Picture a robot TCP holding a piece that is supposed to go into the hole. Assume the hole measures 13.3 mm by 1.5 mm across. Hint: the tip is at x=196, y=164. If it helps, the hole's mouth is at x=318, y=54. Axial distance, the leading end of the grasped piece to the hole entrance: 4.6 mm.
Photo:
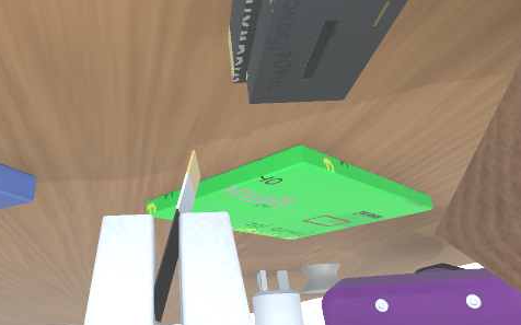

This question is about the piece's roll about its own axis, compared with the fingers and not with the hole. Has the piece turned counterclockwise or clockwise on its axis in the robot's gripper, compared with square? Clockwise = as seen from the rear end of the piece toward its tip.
counterclockwise

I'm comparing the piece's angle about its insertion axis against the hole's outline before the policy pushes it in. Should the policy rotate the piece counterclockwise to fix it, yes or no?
No.

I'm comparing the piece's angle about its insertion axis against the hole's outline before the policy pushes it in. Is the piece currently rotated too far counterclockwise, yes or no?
Yes.

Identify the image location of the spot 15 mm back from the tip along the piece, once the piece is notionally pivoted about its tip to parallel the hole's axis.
x=201, y=252

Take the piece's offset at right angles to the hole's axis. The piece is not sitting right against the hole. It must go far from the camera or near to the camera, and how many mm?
Near to the camera, by 23.8 mm.

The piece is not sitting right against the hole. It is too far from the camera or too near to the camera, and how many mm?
Too far from the camera, by 23.8 mm.

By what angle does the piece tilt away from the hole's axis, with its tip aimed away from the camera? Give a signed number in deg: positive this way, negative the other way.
+3

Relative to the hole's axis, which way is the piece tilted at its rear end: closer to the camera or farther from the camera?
closer

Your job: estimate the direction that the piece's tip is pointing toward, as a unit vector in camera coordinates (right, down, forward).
[0.26, -0.85, 0.45]

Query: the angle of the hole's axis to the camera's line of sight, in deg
58

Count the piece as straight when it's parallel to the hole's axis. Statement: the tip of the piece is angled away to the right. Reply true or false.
true

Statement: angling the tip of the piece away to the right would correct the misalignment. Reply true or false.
false

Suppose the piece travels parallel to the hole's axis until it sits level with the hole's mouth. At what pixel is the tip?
x=195, y=140

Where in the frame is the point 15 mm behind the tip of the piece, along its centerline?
x=173, y=249

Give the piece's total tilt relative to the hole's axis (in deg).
18
